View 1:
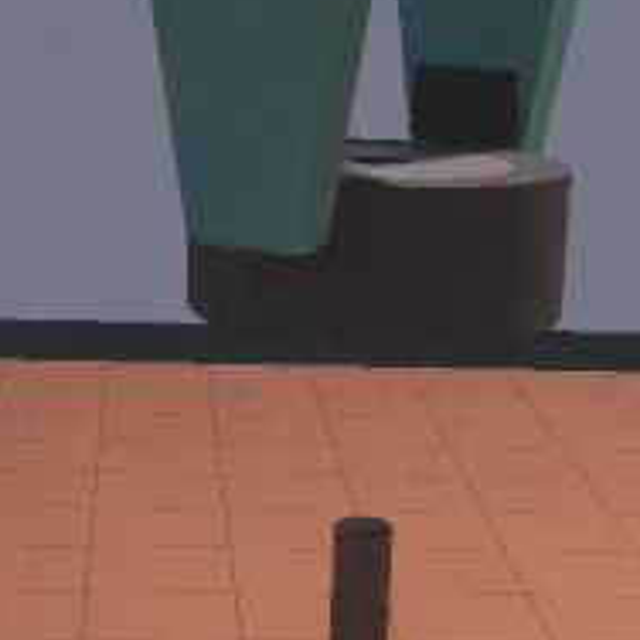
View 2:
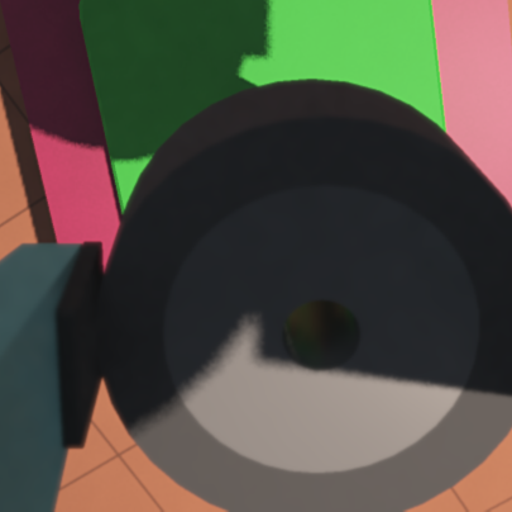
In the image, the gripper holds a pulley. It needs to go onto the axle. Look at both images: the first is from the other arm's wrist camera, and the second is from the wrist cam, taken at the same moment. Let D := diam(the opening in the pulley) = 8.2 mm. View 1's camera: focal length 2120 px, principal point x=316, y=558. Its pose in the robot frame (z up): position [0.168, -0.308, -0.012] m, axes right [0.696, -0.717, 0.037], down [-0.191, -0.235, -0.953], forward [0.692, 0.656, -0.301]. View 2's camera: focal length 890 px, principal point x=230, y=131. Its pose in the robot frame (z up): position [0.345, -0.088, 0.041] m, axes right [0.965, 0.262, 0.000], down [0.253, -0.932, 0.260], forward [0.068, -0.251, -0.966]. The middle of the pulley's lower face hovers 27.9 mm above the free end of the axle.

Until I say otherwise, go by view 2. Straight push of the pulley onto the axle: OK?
Yes. It's lined up and straight, so push it straight on.
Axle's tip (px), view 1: x=363, y=523
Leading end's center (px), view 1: x=373, y=312
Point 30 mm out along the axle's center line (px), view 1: x=374, y=296
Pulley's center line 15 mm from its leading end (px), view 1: x=378, y=193
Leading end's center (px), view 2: x=306, y=262
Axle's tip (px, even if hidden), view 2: x=291, y=190
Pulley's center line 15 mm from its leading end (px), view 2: x=317, y=317
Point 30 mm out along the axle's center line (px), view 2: x=307, y=269
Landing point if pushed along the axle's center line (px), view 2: x=291, y=190
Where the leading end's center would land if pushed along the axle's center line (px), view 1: x=363, y=523
